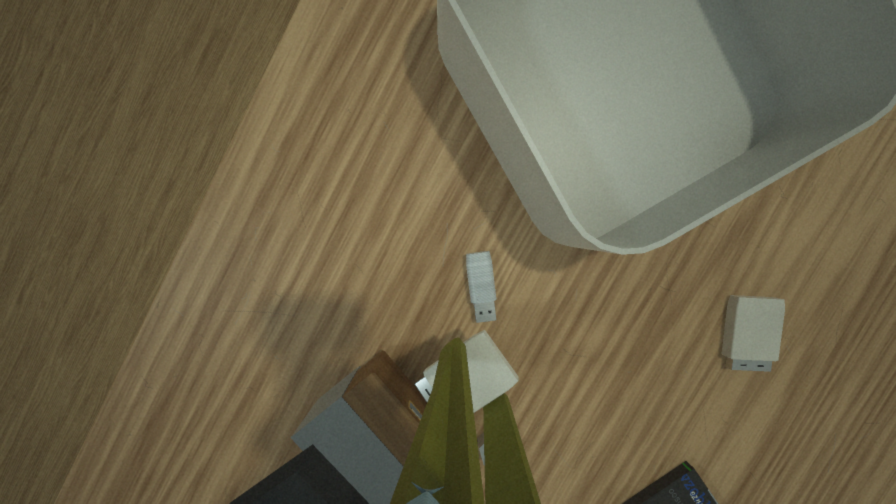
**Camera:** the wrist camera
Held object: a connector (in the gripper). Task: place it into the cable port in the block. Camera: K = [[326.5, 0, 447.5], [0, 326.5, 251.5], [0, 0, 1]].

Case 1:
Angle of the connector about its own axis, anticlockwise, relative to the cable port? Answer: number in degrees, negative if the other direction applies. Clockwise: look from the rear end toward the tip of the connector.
-13.0
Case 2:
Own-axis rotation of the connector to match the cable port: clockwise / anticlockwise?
anticlockwise
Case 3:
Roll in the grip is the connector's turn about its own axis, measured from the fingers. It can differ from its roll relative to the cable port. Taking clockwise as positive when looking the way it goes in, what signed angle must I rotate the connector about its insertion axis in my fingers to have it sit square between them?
-16.0°
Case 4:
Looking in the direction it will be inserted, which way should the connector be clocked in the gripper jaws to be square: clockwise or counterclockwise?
Counterclockwise
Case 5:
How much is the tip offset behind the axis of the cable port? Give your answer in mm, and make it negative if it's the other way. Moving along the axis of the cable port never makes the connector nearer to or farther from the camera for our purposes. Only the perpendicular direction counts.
-8
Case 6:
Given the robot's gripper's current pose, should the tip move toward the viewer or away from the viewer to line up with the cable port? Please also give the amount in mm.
away, 8 mm
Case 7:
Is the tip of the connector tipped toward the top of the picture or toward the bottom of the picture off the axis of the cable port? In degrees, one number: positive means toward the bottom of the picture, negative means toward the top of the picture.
-4.0
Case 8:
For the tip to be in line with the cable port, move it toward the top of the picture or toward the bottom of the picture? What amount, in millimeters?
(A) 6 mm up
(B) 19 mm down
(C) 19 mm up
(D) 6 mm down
D
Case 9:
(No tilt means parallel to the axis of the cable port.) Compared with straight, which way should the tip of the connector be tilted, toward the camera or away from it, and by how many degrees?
Toward the camera, 6.2°
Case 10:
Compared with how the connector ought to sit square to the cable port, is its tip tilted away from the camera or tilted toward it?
Away from the camera
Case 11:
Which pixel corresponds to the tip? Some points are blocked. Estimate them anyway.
(429, 403)
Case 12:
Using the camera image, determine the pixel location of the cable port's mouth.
(424, 421)
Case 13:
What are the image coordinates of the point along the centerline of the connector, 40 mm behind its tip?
(492, 360)
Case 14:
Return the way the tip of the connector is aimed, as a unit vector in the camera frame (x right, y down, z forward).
[-0.78, 0.60, 0.16]
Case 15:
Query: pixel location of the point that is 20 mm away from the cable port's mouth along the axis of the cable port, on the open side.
(454, 398)
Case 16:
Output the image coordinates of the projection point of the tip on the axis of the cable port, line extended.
(440, 409)
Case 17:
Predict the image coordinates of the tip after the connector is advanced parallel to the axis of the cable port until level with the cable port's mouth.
(414, 415)
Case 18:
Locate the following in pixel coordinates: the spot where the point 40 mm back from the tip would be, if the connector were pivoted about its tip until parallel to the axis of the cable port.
(490, 354)
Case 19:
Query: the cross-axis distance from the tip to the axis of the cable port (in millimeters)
10 mm
